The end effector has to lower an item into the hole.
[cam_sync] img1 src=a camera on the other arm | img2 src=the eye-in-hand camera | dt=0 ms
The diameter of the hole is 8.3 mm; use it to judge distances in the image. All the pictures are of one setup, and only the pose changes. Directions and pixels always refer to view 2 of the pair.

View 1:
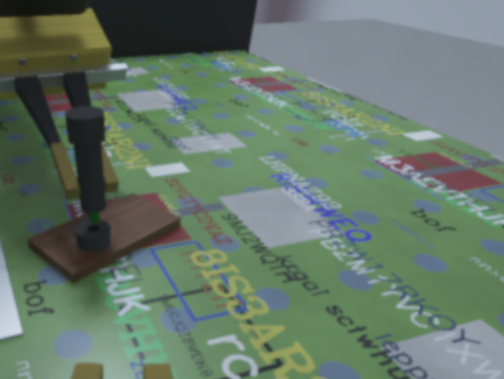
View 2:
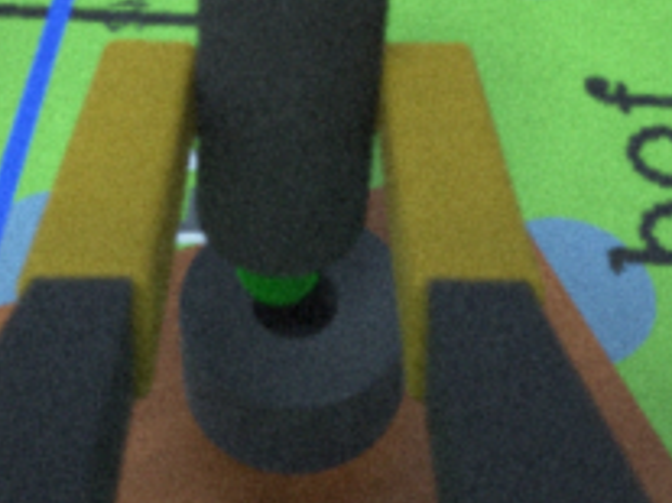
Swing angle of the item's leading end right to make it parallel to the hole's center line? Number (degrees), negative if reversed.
+2
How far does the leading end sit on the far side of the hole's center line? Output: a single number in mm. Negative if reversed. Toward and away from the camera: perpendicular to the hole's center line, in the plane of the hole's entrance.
-1
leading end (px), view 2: [278, 271]
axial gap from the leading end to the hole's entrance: 5 mm

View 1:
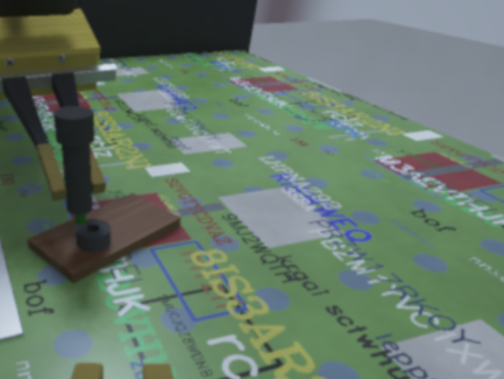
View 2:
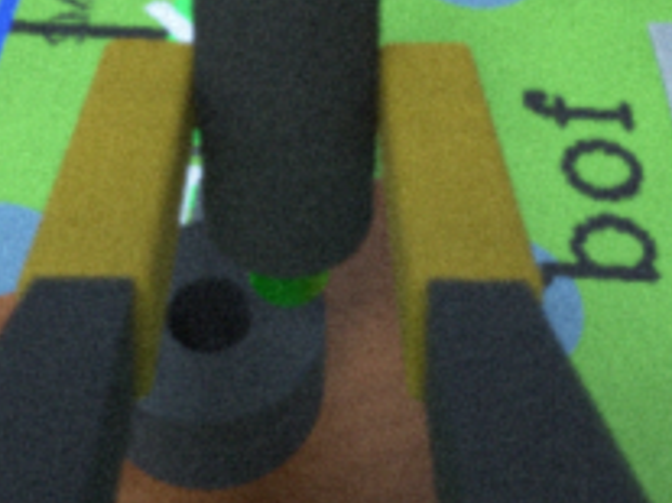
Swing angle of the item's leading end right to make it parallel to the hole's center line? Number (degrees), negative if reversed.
-1
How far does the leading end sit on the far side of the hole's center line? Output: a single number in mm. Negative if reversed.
-1
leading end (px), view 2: [289, 274]
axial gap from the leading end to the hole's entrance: 6 mm

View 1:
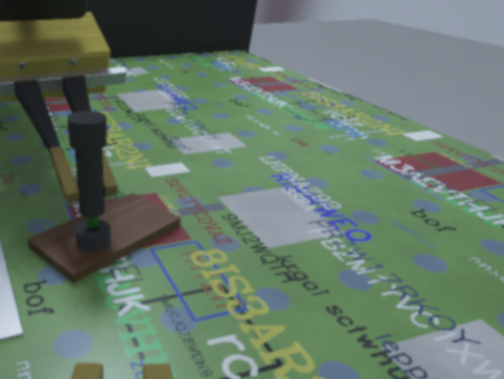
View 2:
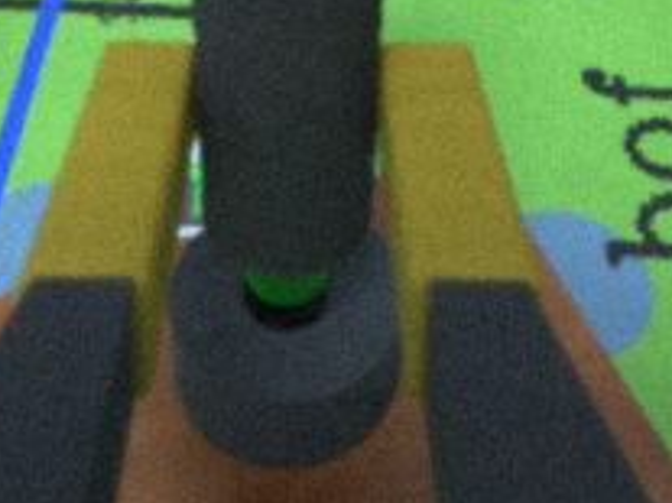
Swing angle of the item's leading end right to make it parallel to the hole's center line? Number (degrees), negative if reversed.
0
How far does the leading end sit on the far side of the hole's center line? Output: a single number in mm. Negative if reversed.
0
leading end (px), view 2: [286, 272]
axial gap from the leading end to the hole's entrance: 3 mm
